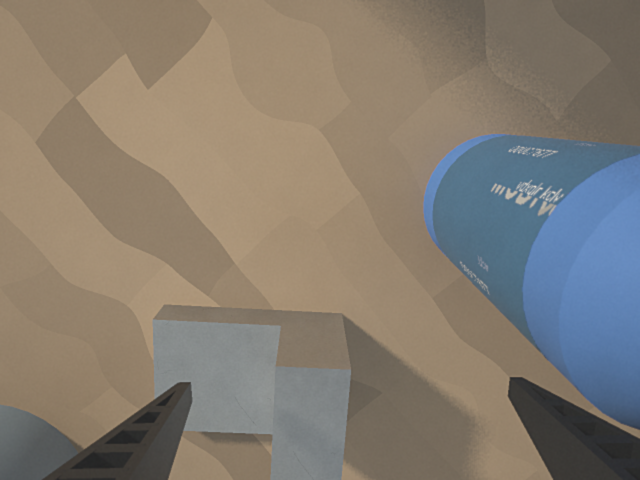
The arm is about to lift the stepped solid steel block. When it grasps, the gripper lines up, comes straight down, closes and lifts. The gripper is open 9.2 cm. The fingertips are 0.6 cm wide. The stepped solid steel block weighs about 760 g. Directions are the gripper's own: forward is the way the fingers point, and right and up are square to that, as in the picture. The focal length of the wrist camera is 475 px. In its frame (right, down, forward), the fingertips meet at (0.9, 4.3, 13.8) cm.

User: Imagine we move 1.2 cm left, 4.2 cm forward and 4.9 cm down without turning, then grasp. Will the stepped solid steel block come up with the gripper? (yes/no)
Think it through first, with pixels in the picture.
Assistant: Open fingertips: (196, 440) and (425, 436)
Their height above the table: 2.4 cm
Way in: clear.
The fingers overlap it by 2.3 cm from their tips.
Width at the pads: 2.5 cm
Once gripped, the pads press on it head-on.
Weight: about 760 g
Center of mass: (272, 383), 2.5 cm horizontally from the middle of where it's gripped
The pads can hold that.
Answer: yes
